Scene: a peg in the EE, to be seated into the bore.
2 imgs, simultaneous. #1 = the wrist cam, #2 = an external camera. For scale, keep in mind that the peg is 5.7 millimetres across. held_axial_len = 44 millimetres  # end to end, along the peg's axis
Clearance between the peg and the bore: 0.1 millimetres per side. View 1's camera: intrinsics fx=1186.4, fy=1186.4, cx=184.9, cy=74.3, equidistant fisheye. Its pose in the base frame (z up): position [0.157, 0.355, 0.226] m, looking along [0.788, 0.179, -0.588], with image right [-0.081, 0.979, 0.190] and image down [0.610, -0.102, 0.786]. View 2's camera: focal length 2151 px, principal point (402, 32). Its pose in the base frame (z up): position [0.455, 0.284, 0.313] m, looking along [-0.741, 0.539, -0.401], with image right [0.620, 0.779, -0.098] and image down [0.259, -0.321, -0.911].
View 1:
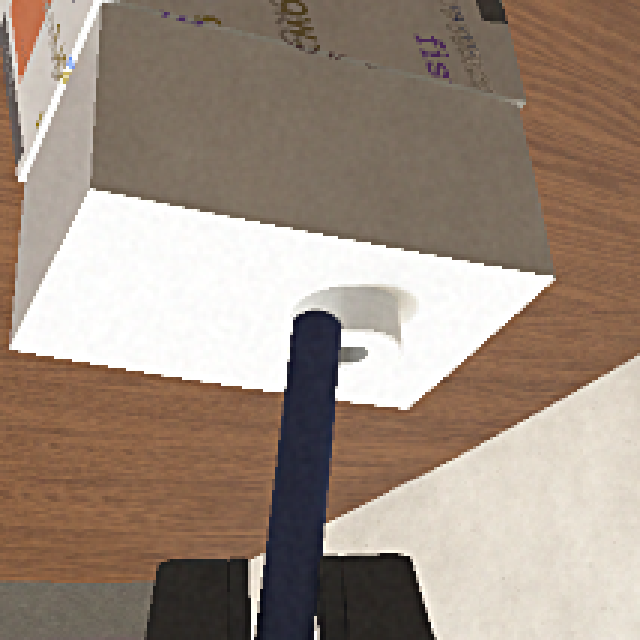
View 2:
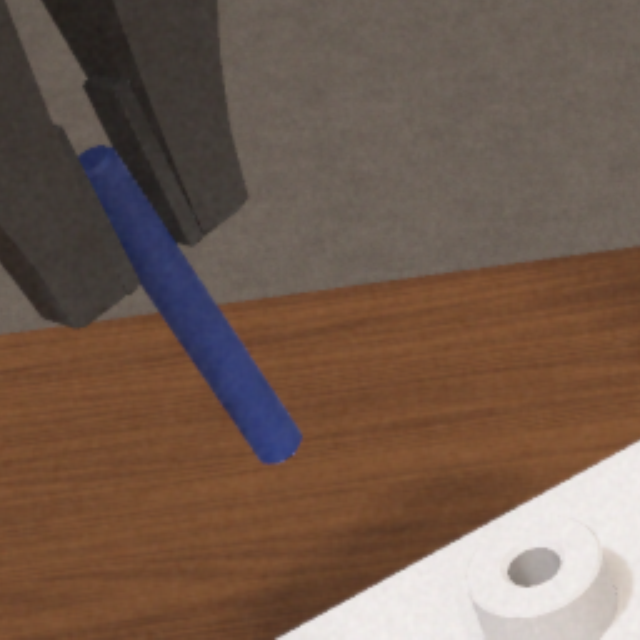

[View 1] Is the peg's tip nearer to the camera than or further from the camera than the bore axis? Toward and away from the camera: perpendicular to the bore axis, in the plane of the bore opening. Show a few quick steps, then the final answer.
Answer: View 1: tip at (317, 321), bore at (348, 358)
View 2: tip at (282, 448), bore at (532, 562)
Let g be the gap along the axis, d the offset away from view 1's camera, and s the offset to the right in view 1
s ≈ -3.5 mm
In view 1 it looks -4.5 mm out along the axis: 0.89 g + 0.45 d + 0.01 s = -4.5
In view 2 it looks 21.0 mm out along the axis: 0.75 g - 0.49 d + 0.44 s = 21.0
Solving: g = 10.3 mm, d = -30.3 mm
Answer: Nearer

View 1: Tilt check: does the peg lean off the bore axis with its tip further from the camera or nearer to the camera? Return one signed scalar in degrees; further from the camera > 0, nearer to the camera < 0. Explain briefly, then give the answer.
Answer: If it were straight, the peg would be seen about 61° from end-on
It's seen about 56° from end-on
Its rear end leans 61 - 56 = 5° nearer to the camera, so its tip points further from the camera
Answer: 5

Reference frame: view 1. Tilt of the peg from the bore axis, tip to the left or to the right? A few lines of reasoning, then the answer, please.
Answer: Tip at (317, 321)
30 mm back along its center line: (292, 565)
If it were straight, that would be at (333, 575)
The difference has a component of 39.4 px to the left
At about 10.0 px/mm, that's 39.4 / 10.0 = 3.9 mm
Its rear end leans asin(3.9 / 30) = 7° that way, so its tip points to the right
Answer: Right

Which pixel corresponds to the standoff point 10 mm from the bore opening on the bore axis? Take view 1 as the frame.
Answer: (353, 423)

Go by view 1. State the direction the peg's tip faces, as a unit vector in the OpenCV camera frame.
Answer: [0.14, -0.69, 0.71]

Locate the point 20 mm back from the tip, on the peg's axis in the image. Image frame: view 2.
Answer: (198, 324)

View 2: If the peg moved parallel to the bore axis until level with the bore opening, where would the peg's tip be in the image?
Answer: (308, 514)

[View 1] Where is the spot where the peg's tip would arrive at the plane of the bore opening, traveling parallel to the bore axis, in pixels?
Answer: (311, 245)

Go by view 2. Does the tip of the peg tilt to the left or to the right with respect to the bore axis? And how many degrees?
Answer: 10 degrees right
